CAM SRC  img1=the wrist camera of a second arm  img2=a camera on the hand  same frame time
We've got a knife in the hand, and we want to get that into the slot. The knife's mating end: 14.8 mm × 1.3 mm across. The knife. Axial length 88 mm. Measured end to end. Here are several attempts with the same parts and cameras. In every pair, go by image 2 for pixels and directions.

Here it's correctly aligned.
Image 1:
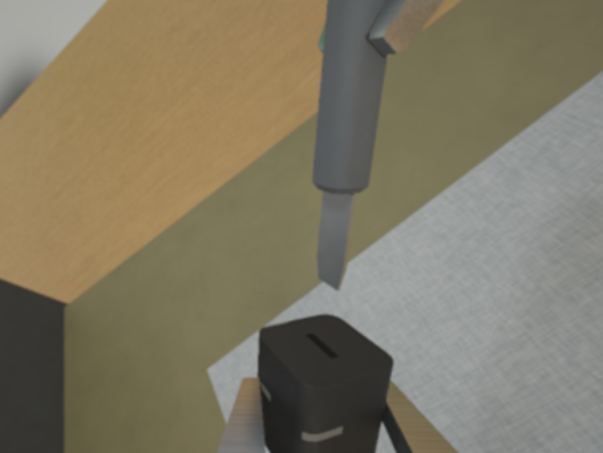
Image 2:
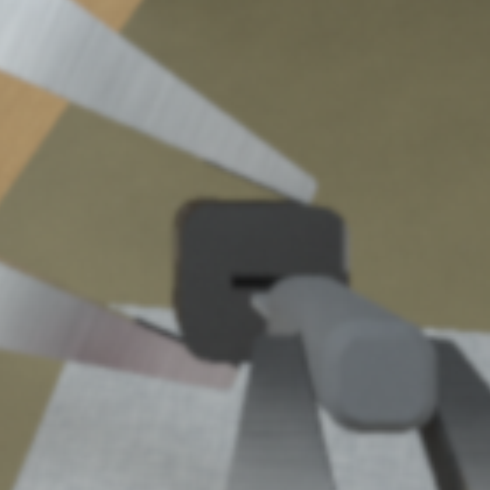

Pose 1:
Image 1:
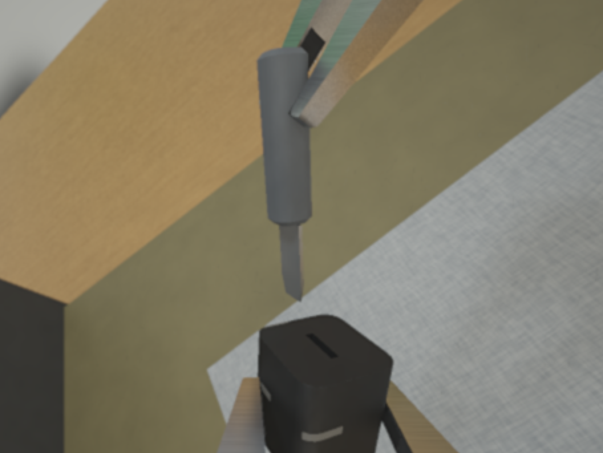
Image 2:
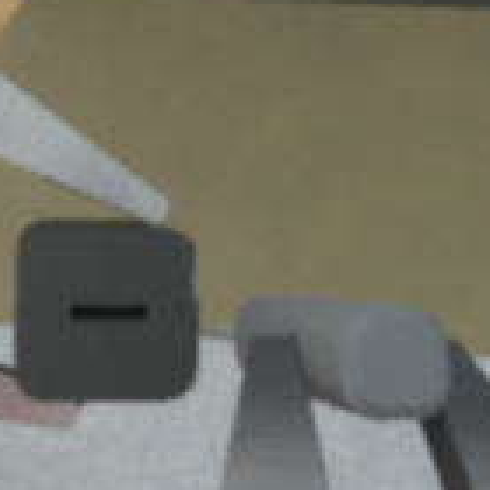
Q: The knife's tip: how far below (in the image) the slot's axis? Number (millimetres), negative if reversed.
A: 3

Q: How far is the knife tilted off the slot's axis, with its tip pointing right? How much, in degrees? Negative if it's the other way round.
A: -4

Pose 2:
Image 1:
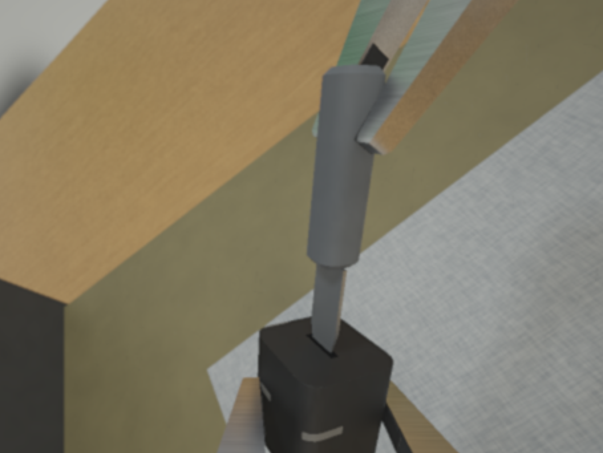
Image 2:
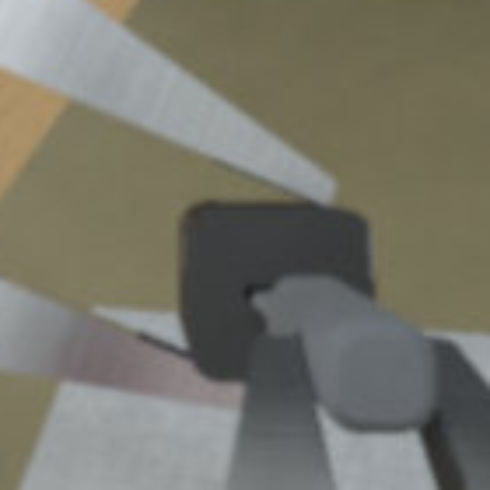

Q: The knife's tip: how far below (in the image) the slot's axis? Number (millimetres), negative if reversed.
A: 0

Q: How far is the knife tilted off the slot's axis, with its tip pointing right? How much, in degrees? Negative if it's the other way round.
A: 0

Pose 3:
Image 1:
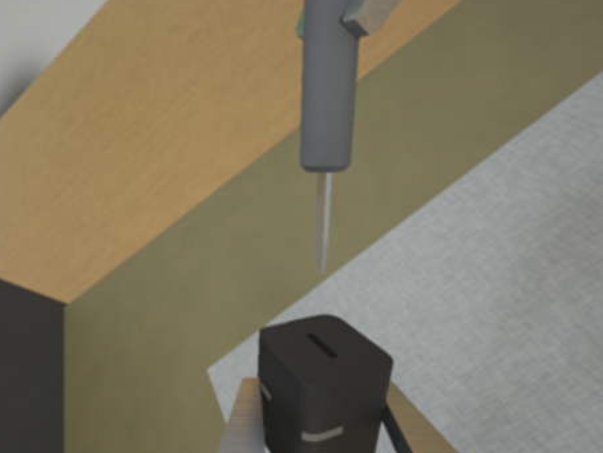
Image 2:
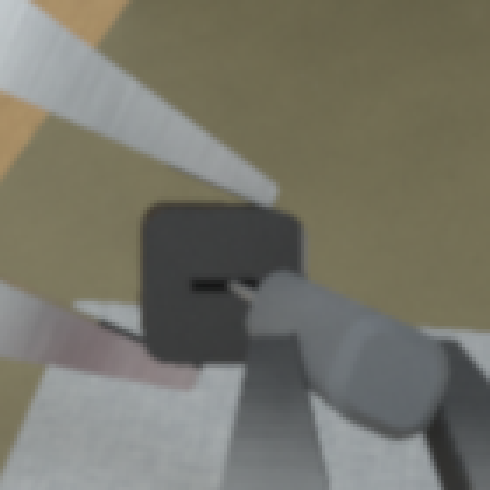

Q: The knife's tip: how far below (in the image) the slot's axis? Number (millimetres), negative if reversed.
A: -2

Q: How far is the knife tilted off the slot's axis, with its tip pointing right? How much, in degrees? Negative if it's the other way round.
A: -5
